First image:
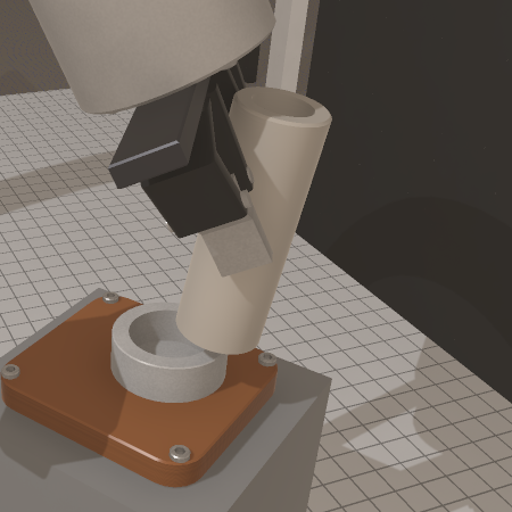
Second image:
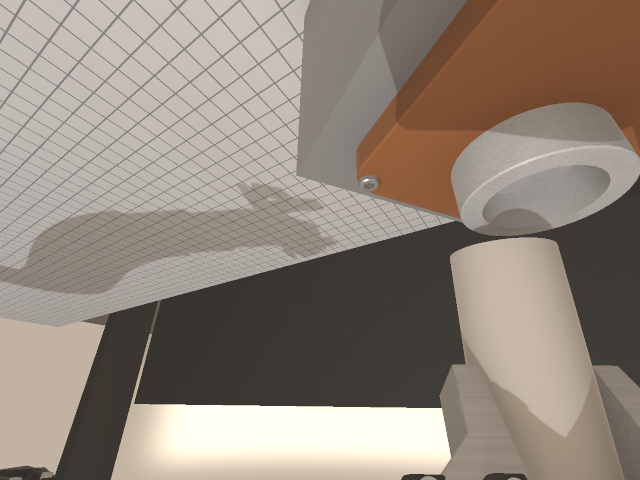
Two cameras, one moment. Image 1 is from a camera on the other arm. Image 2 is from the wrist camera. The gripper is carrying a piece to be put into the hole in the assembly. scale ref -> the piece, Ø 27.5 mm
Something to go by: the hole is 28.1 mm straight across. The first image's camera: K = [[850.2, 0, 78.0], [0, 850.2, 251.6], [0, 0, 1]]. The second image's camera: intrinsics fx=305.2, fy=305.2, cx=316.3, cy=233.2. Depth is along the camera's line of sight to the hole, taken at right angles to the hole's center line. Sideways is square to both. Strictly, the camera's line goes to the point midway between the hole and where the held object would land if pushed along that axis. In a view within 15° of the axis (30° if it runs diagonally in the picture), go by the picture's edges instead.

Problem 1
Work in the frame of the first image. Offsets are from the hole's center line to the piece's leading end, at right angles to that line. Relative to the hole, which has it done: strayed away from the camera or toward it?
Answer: toward
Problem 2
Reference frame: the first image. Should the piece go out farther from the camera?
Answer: Yes
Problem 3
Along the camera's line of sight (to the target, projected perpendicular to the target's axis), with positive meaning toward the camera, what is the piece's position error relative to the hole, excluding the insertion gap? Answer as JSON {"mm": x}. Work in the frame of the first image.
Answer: {"mm": 5.9}
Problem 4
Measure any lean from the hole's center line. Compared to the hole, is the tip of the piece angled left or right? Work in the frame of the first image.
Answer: Left.
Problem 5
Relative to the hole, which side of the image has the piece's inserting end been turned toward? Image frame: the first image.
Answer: Left
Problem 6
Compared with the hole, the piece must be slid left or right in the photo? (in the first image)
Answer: Left
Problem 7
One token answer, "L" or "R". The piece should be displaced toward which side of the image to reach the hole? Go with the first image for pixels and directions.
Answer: L
